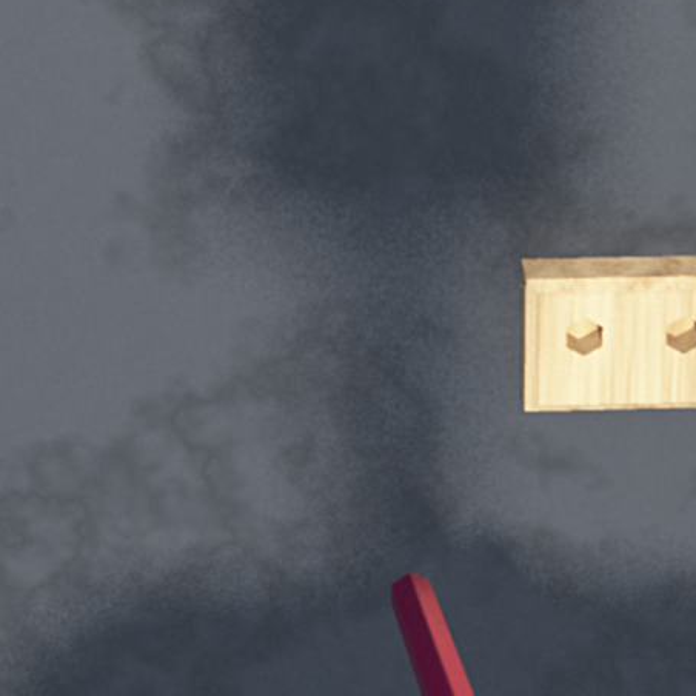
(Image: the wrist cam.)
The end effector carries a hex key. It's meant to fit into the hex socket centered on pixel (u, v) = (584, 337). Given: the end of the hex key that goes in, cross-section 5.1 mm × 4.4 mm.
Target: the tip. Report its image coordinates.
(409,590)
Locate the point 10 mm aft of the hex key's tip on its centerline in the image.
(426,638)
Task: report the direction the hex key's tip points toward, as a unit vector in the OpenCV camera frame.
[-0.23, -0.23, 0.94]
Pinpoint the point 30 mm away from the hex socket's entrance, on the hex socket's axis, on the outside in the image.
(615,441)
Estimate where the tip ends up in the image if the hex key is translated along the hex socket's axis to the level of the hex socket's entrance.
(408,439)
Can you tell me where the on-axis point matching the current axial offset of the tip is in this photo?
(623,469)
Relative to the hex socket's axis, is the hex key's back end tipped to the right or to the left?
right
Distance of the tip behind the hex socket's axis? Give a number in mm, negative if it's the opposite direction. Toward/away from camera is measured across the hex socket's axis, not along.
11.9
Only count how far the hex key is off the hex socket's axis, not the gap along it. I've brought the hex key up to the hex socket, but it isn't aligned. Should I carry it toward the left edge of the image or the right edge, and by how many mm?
The right edge, 26.3 mm
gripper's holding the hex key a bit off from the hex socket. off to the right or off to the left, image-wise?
to the left
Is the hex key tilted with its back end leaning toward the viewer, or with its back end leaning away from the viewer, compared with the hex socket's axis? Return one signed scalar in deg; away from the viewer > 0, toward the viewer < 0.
-1
